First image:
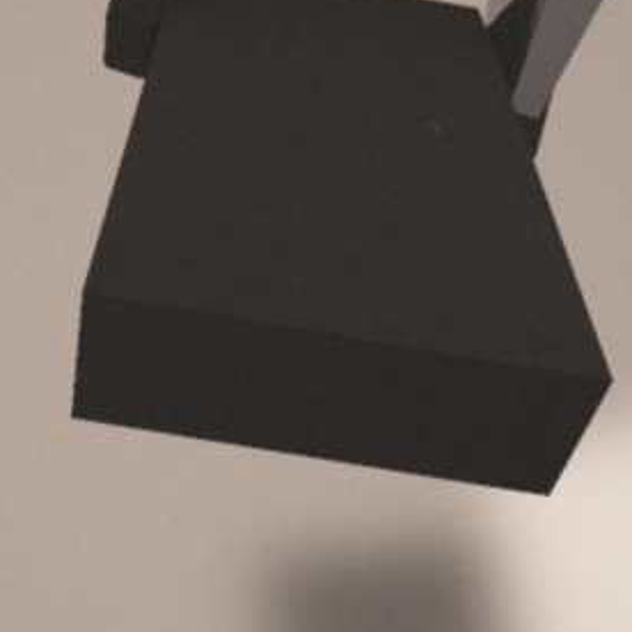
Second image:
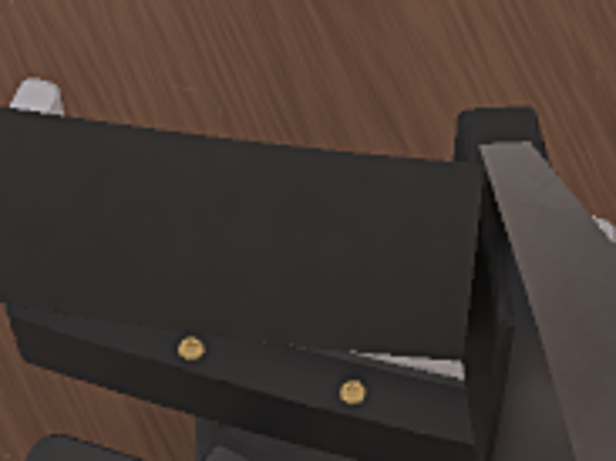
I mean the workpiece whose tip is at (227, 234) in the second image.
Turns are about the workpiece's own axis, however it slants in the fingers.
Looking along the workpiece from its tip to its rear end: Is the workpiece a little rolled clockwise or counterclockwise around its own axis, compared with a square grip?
counterclockwise
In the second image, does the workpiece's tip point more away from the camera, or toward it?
away
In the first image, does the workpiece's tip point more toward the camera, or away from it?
toward
